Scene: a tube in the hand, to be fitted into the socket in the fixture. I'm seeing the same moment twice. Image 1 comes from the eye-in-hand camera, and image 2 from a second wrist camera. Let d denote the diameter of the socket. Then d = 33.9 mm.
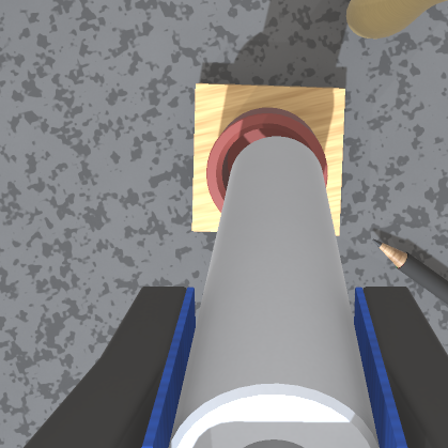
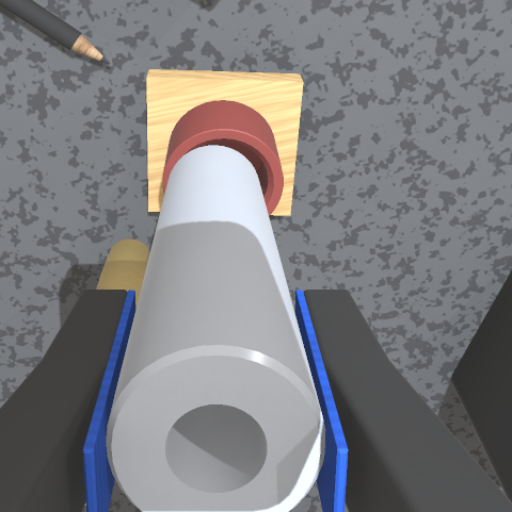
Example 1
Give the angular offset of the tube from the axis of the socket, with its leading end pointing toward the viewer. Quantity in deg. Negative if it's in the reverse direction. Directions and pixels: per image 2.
-11
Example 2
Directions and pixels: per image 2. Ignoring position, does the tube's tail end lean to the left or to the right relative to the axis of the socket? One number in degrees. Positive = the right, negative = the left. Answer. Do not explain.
1
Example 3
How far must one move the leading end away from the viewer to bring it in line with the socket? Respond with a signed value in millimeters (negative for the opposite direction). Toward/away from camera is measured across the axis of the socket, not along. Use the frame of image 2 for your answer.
1.2
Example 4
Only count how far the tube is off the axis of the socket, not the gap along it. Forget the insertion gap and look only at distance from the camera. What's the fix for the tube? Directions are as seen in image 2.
Move it away from the camera.
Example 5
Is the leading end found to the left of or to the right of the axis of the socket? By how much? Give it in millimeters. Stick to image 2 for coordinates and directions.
Left, 3.5 mm
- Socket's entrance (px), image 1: (267, 174)
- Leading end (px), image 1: (276, 180)
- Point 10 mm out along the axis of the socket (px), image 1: (266, 179)
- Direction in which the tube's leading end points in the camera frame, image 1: [0.01, -0.25, 0.97]
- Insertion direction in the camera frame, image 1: [0.00, -0.06, 1.00]
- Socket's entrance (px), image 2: (223, 184)
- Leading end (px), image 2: (213, 190)
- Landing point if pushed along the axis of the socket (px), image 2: (213, 181)
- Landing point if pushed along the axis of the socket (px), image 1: (276, 177)
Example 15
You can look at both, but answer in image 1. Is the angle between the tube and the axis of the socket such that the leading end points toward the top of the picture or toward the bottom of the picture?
Up
